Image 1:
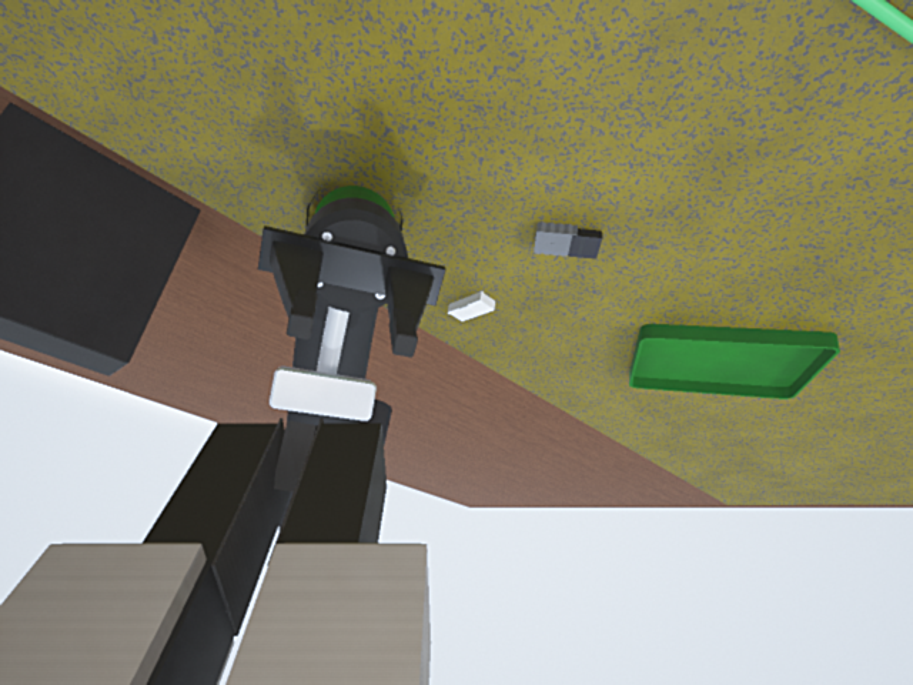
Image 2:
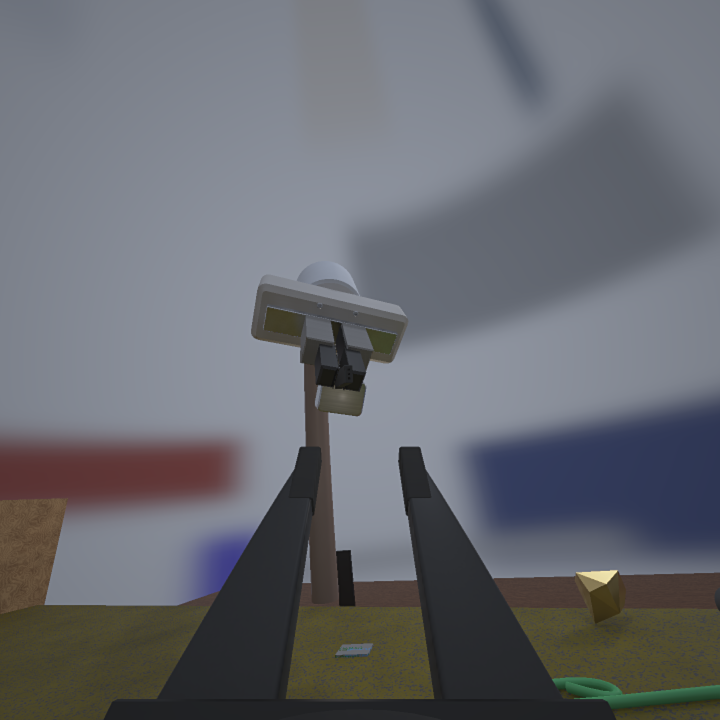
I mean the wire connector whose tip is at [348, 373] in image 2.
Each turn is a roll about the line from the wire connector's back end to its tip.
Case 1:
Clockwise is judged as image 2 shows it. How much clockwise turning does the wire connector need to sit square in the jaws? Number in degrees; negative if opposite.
9
